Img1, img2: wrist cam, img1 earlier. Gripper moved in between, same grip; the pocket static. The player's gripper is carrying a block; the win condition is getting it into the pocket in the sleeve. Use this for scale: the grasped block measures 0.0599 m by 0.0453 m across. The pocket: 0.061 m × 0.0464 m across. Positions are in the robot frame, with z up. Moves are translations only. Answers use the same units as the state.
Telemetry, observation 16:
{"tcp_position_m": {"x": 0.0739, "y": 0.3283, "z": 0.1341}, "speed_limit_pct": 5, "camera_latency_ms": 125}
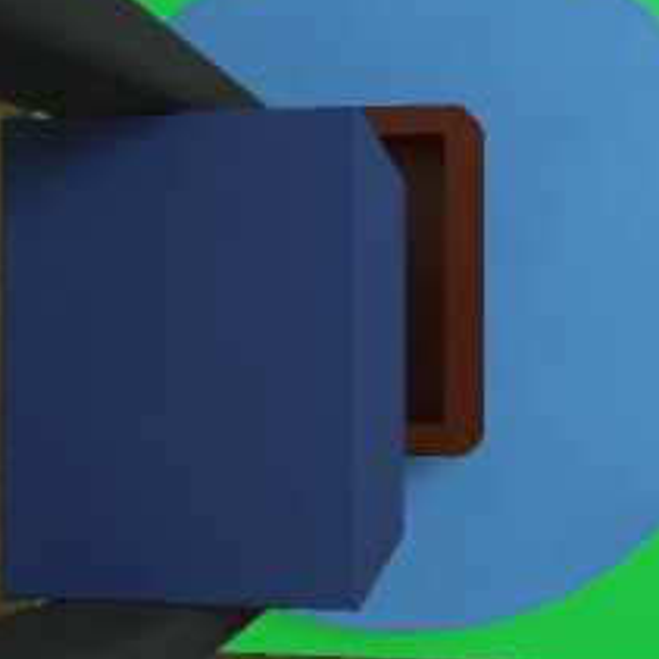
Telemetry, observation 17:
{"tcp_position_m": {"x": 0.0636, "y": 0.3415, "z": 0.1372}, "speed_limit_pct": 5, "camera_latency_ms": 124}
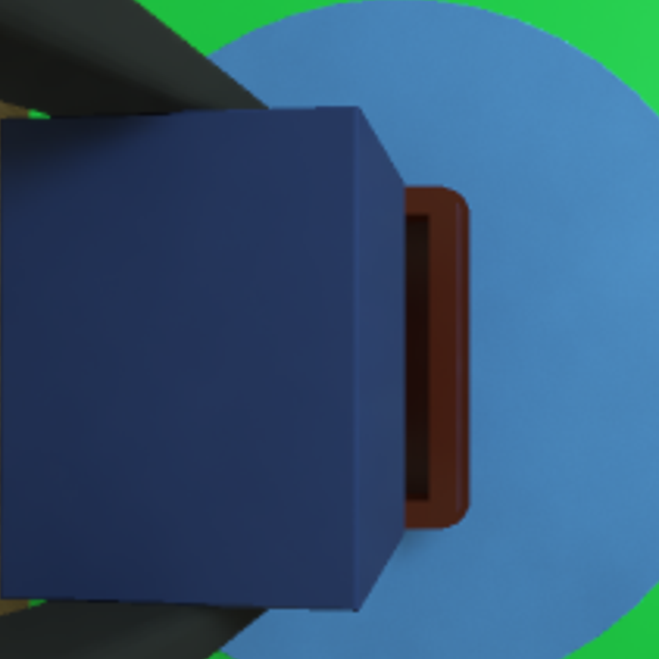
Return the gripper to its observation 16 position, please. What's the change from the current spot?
{"x": 0.0103, "y": -0.0132, "z": -0.0031}
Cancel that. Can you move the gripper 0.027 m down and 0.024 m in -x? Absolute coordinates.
{"x": 0.0396, "y": 0.3415, "z": 0.1102}
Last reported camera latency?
124 ms
